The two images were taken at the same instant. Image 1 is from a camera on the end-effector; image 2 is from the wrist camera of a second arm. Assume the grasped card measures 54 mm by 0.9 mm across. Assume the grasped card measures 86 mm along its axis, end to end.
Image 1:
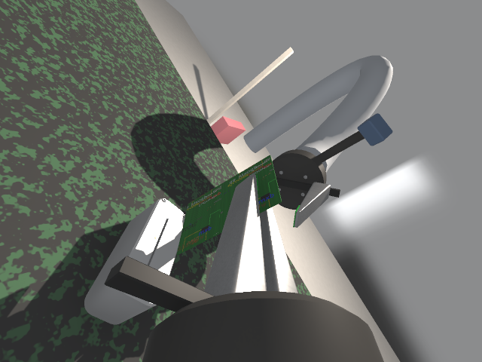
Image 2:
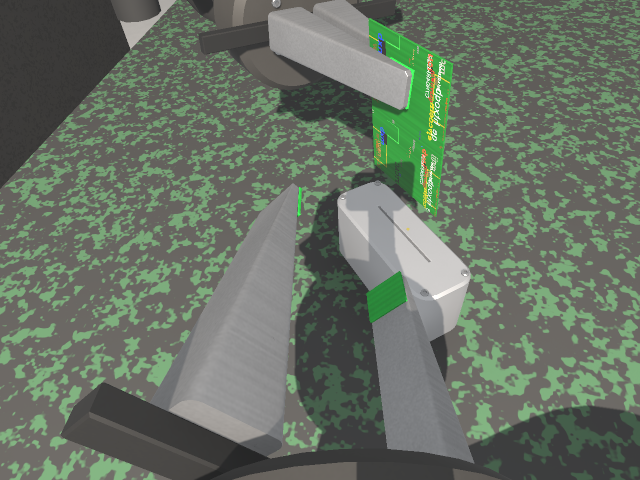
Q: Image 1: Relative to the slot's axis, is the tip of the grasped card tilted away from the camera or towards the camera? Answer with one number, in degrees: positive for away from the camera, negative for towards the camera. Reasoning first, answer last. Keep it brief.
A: If it were straight, the grasped card would be seen about 50° from end-on
It's seen about 54° from end-on
Its rear end leans 54 - 50 = 4° away from the camera, so its tip points towards the camera
Answer: -4

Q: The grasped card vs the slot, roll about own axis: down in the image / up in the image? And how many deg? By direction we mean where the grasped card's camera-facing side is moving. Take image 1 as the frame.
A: Down, 4 degrees

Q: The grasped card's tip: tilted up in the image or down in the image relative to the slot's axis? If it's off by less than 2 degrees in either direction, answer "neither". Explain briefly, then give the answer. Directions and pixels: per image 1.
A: Tip at (183, 226)
50 mm back along its center line: (233, 198)
If it were straight, that would be at (229, 195)
The difference has a component of 4.5 px down in the image
At about 1.37 px/mm, that's 4.5 / 1.37 = 3.3 mm
Its rear end leans asin(3.3 / 50) = 4° that way, so its tip points up in the image
Answer: Up

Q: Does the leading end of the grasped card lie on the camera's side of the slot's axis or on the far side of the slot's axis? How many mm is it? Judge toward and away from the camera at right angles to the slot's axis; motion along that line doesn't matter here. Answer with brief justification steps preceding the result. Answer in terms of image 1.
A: Image 1: tip at (183, 226), slot at (158, 240)
Image 2: tip at (403, 188), slot at (402, 231)
Let g be the gap along the axis, d the offset away from image 1's camera, and s the offset downward in image 1
s ≈ 1.6 mm
In image 1 it looks 20.8 mm out along the axis: 0.7 g + 0.72 d = 20.8
In image 2 it looks 24.1 mm out along the axis: 0.7 g - 0.7 d - 0.13 s = 24.1
Solving: g = 32.3 mm, d = -2.5 mm
Answer: Camera's side, 2.5 mm
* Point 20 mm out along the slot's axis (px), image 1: (173, 230)
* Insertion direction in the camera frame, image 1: [-0.77, 0.52, 0.38]
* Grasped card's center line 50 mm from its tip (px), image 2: (405, 112)
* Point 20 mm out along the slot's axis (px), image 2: (405, 207)
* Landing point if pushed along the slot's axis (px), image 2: (399, 228)
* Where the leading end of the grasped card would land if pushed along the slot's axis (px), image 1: (157, 243)

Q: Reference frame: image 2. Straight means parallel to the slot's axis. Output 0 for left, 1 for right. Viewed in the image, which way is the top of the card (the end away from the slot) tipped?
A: 0

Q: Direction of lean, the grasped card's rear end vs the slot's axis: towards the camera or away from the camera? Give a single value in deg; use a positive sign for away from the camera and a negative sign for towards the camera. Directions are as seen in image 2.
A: -4

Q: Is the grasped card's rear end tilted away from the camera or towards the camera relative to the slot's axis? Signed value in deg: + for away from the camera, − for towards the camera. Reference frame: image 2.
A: -4
